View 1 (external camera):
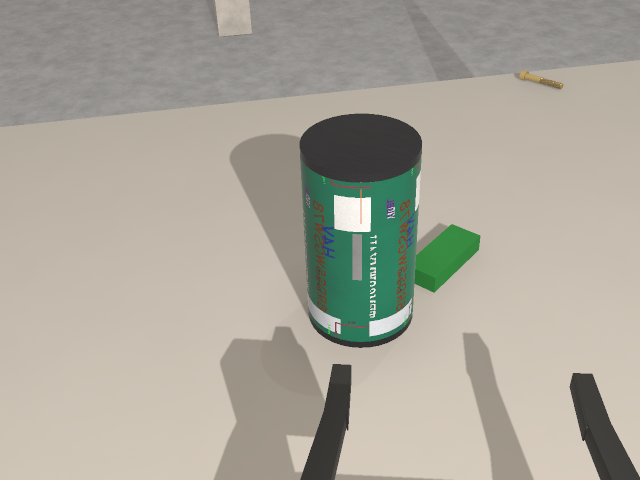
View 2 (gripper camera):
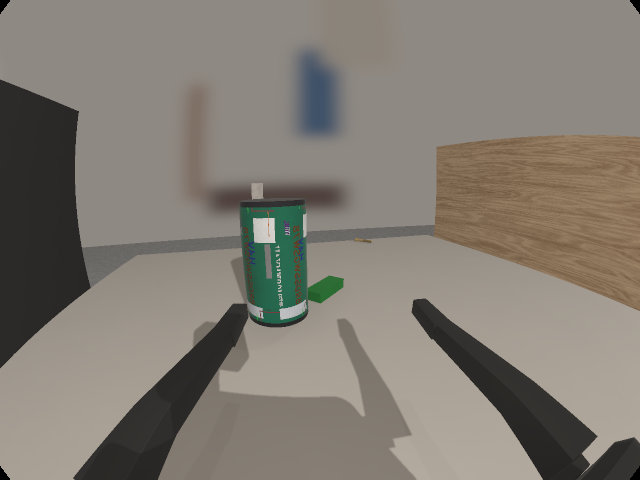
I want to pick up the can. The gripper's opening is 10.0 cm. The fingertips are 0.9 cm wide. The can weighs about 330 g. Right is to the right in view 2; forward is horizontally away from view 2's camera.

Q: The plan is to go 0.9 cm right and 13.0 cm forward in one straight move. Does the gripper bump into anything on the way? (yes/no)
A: yes
